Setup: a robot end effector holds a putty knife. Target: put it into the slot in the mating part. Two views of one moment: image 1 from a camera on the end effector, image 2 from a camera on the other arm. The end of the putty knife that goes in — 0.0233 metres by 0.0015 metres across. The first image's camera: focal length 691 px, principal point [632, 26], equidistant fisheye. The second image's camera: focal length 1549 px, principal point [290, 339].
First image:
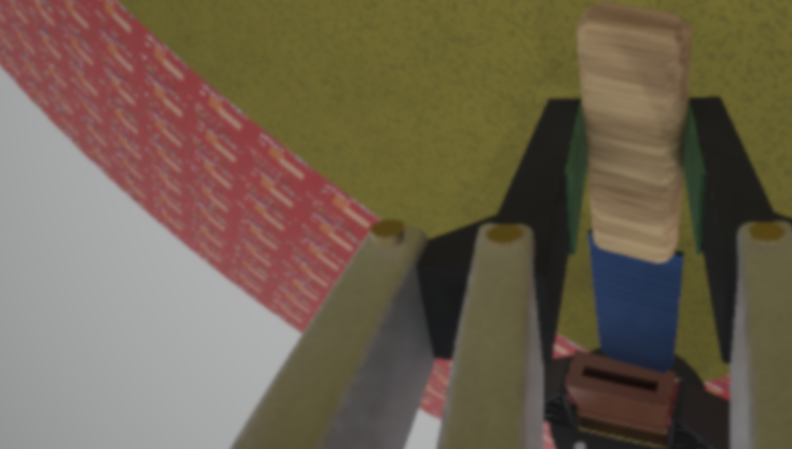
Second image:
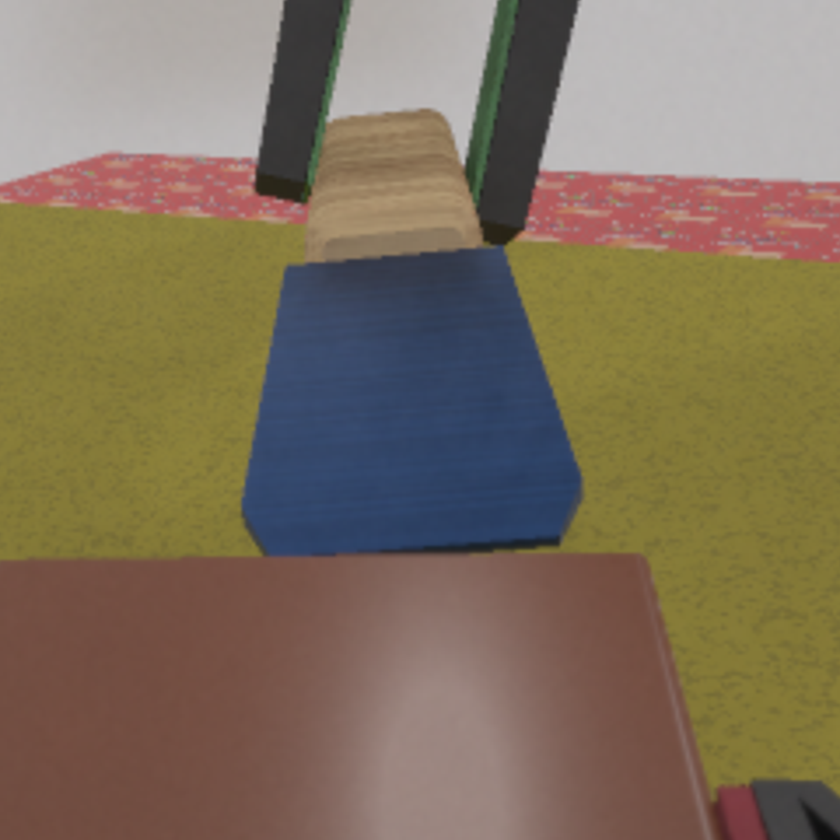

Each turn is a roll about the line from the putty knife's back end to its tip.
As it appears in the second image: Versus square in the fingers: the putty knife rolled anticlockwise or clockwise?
anticlockwise
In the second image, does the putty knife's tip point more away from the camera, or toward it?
toward
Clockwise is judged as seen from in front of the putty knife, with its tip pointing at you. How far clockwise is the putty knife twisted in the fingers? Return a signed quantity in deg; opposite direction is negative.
-18
